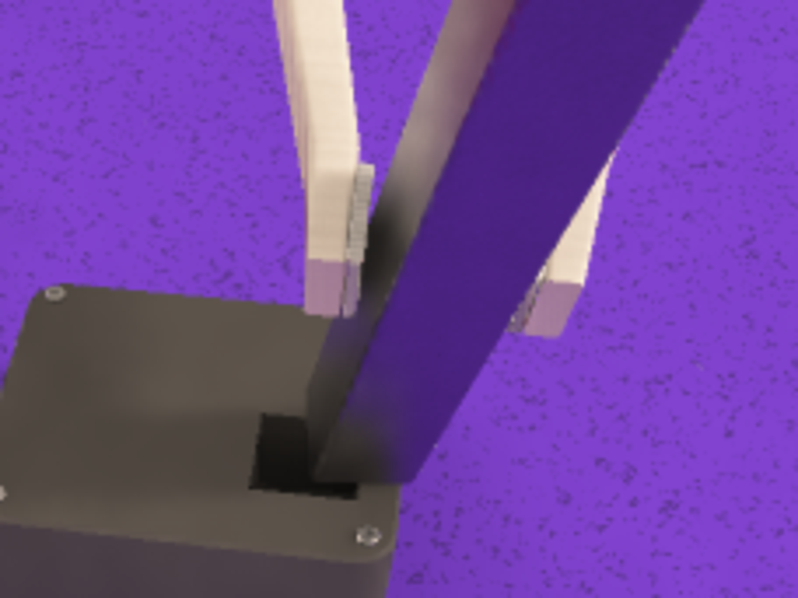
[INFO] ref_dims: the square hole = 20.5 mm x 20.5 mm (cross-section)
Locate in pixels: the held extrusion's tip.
[360, 434]

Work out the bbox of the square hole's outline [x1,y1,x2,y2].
[248, 413, 366, 501]

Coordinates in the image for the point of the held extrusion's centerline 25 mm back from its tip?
[390, 371]

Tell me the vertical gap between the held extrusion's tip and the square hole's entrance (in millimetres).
5.0

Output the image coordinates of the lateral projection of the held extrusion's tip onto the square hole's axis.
[310, 437]

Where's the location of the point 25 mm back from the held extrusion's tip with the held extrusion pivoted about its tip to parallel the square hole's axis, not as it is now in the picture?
[375, 330]

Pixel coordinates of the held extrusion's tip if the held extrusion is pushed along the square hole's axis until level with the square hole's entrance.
[357, 453]

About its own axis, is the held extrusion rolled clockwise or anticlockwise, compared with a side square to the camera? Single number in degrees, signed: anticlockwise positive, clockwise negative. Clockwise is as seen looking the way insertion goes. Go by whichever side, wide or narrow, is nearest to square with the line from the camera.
26

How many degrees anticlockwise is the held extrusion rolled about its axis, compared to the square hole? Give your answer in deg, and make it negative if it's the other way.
10

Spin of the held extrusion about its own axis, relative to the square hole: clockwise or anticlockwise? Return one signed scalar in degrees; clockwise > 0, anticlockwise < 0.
-10

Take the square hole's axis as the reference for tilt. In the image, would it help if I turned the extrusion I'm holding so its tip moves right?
Yes

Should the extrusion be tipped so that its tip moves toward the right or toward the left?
Its tip should move toward the right.

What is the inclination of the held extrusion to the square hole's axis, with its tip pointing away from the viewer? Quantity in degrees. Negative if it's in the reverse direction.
19

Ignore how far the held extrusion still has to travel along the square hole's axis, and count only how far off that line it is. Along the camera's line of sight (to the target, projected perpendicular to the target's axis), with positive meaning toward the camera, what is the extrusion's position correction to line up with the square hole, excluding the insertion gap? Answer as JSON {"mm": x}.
{"mm": 2.1}
